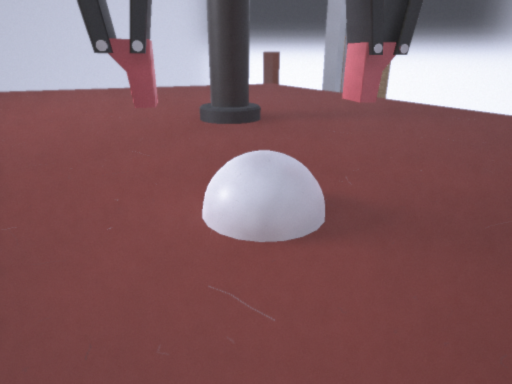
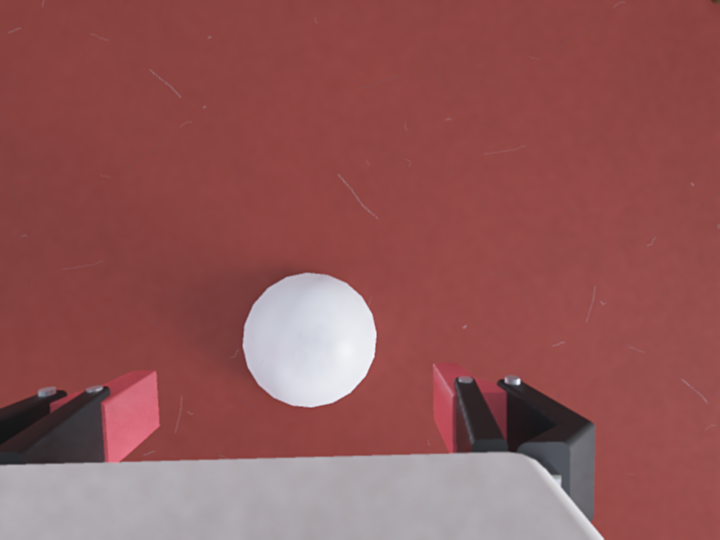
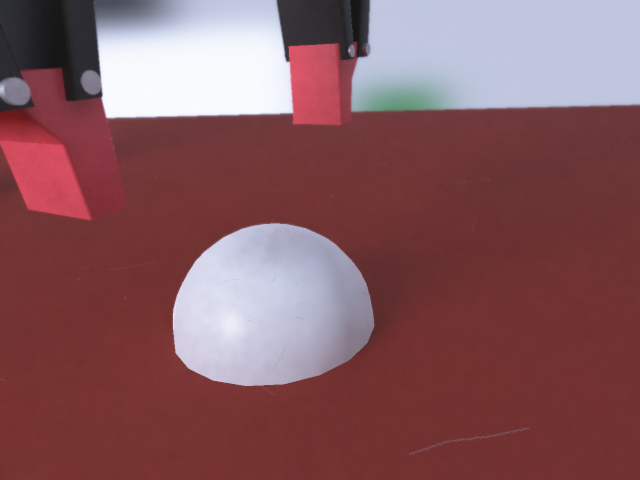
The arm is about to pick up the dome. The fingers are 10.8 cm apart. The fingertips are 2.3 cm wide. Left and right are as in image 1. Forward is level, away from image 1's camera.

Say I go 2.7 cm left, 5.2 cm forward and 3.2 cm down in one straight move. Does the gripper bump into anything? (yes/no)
no
